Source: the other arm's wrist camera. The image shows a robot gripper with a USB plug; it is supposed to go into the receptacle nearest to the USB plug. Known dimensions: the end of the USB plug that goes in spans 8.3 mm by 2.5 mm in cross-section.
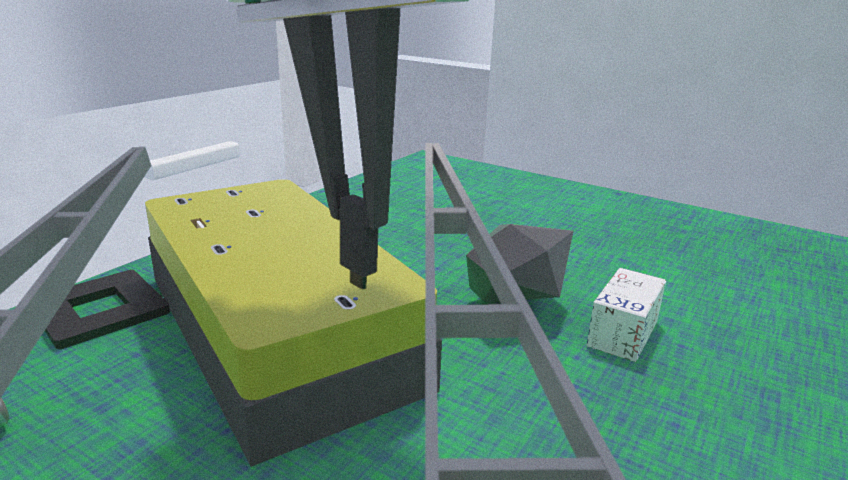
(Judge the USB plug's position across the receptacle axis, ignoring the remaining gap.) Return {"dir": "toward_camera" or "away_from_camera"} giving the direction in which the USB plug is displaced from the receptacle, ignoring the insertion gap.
{"dir": "toward_camera"}
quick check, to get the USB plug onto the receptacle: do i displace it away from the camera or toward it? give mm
away from the camera, 1.3 mm
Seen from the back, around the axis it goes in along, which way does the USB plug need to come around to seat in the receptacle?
Clockwise
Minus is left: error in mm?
5.0 mm
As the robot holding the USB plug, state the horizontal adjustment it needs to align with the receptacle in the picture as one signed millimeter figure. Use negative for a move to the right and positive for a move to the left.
+5.0 mm
